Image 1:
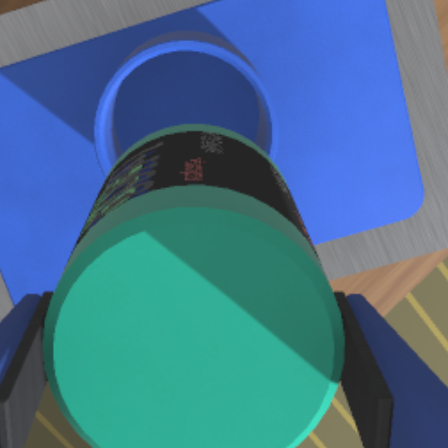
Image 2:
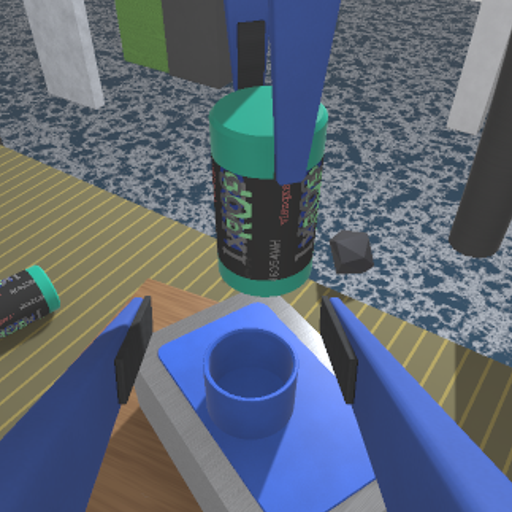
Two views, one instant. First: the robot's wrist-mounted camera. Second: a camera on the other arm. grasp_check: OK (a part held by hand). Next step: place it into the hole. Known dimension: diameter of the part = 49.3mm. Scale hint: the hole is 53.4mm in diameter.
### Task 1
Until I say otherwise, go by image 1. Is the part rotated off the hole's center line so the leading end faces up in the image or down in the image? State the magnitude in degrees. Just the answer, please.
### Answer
0°
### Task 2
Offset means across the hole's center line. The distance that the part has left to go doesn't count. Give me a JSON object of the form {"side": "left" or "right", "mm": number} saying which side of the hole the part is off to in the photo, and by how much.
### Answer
{"side": "right", "mm": 3}
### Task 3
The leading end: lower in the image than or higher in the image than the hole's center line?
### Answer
Lower
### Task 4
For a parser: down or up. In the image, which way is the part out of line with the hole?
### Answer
down
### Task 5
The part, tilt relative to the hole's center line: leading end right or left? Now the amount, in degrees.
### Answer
0°
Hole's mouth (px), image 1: (185, 136)
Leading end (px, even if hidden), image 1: (194, 221)
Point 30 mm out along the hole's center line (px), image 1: (184, 154)
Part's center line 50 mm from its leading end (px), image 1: (194, 286)
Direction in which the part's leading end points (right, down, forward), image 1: [0.00, -0.37, 0.93]
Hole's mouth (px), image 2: (250, 361)
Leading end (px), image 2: (264, 267)
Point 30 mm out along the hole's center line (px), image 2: (250, 329)
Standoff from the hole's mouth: 73 mm
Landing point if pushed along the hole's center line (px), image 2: (262, 354)
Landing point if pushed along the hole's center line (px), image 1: (194, 162)
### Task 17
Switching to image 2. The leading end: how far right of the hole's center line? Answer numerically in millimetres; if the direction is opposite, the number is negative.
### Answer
+7
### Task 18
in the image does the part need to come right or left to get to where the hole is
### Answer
left
